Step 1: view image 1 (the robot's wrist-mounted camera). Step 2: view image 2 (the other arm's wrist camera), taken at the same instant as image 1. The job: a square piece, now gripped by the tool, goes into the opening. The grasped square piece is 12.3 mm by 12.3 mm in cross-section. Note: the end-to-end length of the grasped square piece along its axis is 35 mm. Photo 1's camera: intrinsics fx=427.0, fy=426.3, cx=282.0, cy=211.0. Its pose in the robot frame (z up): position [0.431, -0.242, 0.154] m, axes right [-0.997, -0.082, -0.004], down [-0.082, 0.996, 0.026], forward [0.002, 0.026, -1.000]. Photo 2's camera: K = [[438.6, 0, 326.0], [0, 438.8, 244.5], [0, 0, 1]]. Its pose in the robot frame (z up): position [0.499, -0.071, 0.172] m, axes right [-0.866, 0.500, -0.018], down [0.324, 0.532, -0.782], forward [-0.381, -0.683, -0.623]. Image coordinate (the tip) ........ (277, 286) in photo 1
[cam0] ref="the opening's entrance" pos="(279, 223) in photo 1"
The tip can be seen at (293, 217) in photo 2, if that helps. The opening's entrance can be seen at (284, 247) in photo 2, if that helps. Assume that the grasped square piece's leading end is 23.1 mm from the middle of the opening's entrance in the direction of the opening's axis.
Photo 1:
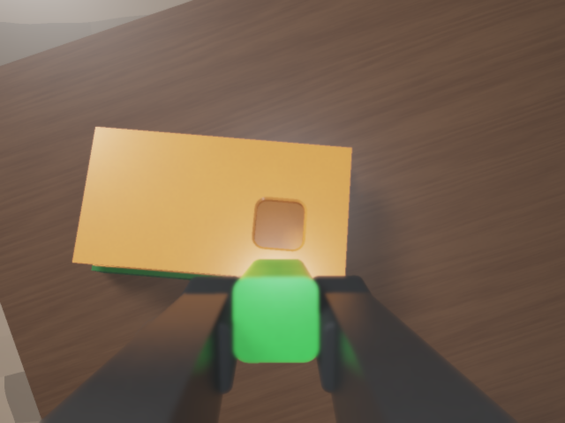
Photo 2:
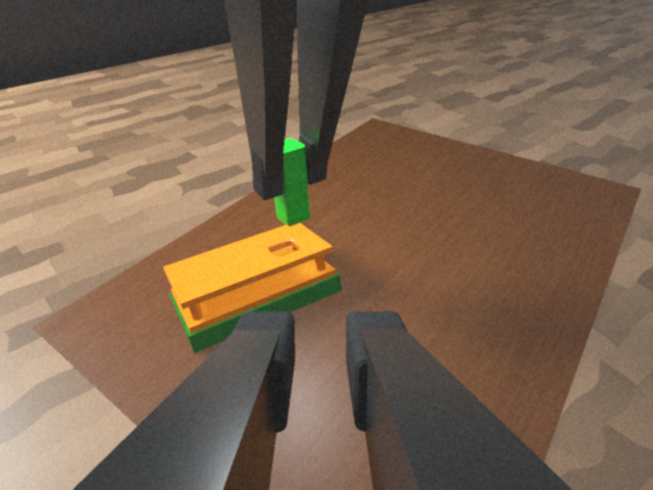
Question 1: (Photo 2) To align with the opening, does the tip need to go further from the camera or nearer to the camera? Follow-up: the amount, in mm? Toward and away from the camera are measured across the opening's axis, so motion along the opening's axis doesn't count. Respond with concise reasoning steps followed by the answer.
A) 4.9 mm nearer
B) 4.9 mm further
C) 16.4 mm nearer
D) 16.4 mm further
Tip at (293, 217), opening at (284, 247)
Gap along the axis ≈ 23.1 mm
Pushed straight in, it lands at (301, 260)
Its miss has a component of 15.6 px nearer to the camera
Scale that way ≈ 0.95 px/mm
Offset = 15.6 / 0.95 = 16.4 mm
=> D
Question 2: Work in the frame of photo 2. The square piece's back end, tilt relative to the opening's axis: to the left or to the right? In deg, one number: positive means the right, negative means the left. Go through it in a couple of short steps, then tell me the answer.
Tip at (293, 217)
30 mm back along its center line: (287, 156)
If it were straight, that would be at (282, 153)
The difference has a component of 3.8 px to the right
At about 2.37 px/mm, that's 3.8 / 2.37 = 1.6 mm
Its back end leans asin(1.6 / 30) = 3° that way, so its tip points to the left
=> 3
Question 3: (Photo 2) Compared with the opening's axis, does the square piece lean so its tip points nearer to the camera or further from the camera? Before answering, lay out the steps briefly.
If it were straight, the square piece would be seen about 67° from end-on
It's seen about 59° from end-on
Its back end leans 67 - 59 = 8° nearer to the camera, so its tip points further from the camera
=> Further
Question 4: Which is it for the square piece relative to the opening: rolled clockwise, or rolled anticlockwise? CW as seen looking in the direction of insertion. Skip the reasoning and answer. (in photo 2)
Anticlockwise
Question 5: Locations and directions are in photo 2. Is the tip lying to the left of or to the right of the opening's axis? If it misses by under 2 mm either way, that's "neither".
Right
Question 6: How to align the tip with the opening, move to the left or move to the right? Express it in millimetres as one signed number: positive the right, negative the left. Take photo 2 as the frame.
-7.1
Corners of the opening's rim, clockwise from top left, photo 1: (257, 198), (305, 202), (302, 250), (253, 245)
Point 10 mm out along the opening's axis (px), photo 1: (280, 217)
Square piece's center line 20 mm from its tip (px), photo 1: (276, 301)
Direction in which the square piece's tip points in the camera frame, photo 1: [0.00, 0.03, 1.00]
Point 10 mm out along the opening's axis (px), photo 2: (280, 230)
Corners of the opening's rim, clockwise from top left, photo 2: (266, 247), (290, 238), (302, 248), (277, 257)
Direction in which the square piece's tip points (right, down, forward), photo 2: [0.05, 0.81, 0.58]
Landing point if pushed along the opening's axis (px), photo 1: (277, 287)
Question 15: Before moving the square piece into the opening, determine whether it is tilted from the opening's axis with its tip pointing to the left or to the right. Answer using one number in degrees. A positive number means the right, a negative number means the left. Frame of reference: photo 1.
1
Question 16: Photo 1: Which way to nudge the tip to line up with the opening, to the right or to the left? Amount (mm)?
Right, 0.5 mm
